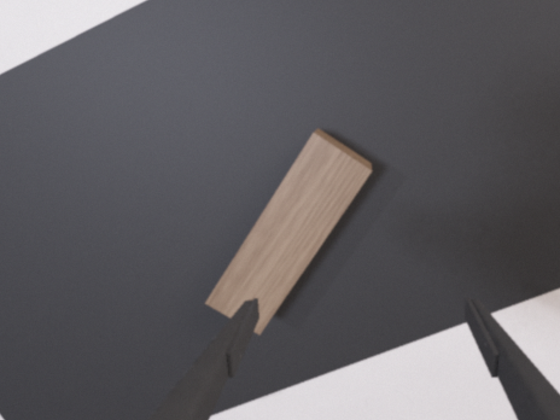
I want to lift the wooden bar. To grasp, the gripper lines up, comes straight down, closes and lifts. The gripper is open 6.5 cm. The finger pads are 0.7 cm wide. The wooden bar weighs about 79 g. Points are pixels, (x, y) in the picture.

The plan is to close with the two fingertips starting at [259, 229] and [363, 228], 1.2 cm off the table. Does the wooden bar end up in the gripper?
No.
